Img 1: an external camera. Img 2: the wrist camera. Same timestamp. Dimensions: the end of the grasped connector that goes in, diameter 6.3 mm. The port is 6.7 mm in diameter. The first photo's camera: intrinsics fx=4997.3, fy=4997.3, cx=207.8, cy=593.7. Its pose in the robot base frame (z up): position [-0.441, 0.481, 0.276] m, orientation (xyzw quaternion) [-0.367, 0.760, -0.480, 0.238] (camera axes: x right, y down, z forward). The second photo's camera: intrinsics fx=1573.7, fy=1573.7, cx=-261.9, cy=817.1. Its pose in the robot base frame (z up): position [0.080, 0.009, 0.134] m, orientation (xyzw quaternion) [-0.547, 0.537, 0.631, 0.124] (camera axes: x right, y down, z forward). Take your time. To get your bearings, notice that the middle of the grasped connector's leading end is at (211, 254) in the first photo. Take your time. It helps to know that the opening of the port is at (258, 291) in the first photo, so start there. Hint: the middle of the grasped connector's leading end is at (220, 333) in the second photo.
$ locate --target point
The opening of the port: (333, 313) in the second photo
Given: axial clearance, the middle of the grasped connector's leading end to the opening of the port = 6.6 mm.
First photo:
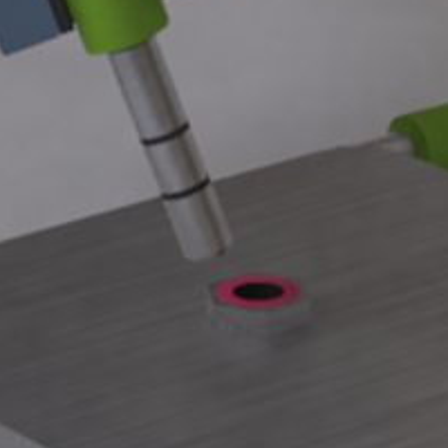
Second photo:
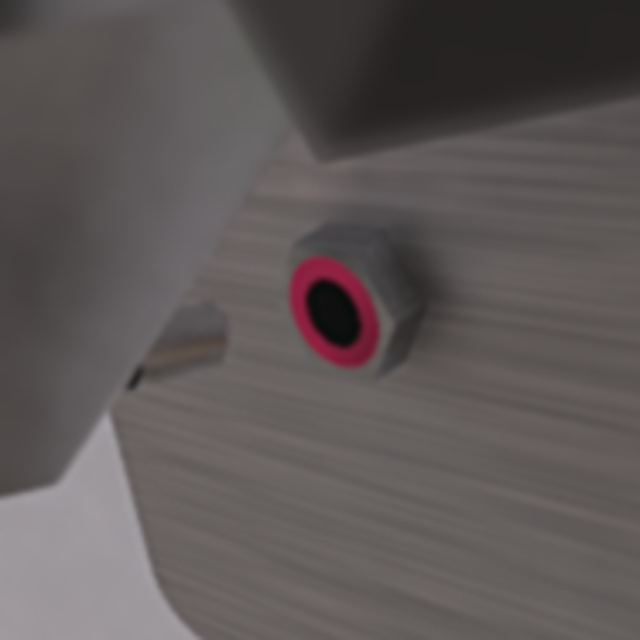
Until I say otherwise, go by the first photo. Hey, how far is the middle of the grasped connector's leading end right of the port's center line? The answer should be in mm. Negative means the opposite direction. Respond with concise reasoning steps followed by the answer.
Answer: Tip at (211, 254), port at (258, 291)
Gap along the axis ≈ 6.6 mm
Pushed straight in, it lands at (211, 303)
Its miss has a component of 46.5 px left
Scale that way ≈ 7.98 px/mm
Offset = 46.5 / 7.98 = 5.8 mm
So: -5.8
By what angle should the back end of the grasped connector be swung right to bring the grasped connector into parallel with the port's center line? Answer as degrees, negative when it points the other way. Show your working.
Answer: Tip at (211, 254)
30 mm back along its center line: (127, 35)
If it were straight, that would be at (209, 24)
The difference has a component of 81.7 px left
At about 8.19 px/mm, that's 81.7 / 8.19 = 10.0 mm
Its back end leans asin(10.0 / 30) = 19° that way, so its tip points right
So: 19
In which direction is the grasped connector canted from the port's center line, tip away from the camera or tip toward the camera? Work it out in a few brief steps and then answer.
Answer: If it were straight, the grasped connector would be seen about 69° from end-on
It's seen about 72° from end-on
Its back end leans 72 - 69 = 3° away from the camera, so its tip points toward the camera
So: Toward
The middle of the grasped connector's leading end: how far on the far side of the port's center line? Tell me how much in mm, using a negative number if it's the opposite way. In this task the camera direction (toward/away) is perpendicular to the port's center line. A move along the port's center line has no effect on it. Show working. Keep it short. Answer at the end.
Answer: The first photo: tip at (211, 254), port at (258, 291)
The second photo: tip at (220, 333), port at (333, 313)
Let g be the gap along the axis, d the offset away from the first photo's camera, and s the offset to the right in the first photo
s ≈ -5.8 mm
In the first photo it looks 4.7 mm out along the axis: 0.93 g + 0.37 d = 4.7
In the second photo it looks 8.8 mm out along the axis: 0.81 g - 0.55 d - 0.21 s = 8.8
Solving: g = 6.6 mm, d = -4.0 mm
So: -4.0
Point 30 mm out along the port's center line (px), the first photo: (257, 65)
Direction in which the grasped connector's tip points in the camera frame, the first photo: [0.34, 0.87, 0.36]
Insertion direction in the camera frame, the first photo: [0.01, 0.90, 0.43]
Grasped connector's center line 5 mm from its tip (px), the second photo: (168, 344)
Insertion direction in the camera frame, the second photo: [0.82, -0.54, 0.17]
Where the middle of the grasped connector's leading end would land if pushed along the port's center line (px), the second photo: (275, 297)
